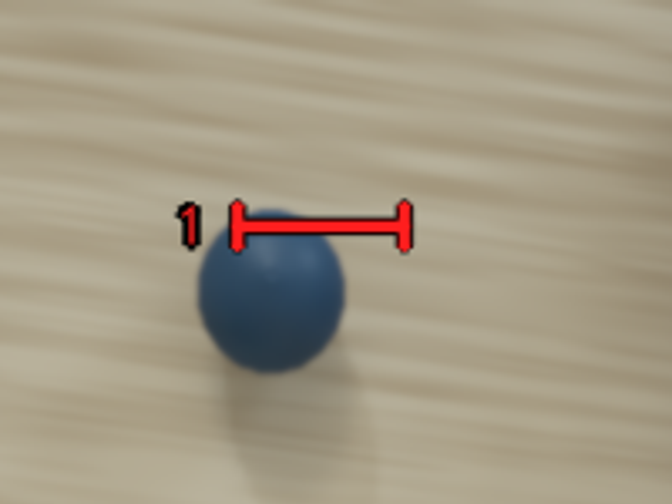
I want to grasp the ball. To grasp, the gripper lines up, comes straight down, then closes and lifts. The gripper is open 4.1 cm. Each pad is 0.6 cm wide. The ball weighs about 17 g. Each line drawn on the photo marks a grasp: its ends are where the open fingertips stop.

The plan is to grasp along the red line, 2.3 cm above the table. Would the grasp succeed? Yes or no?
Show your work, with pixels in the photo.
Open fingertips: (237, 226) and (404, 226)
Way in: a finger hits the ball at (234, 234).
Answer: No
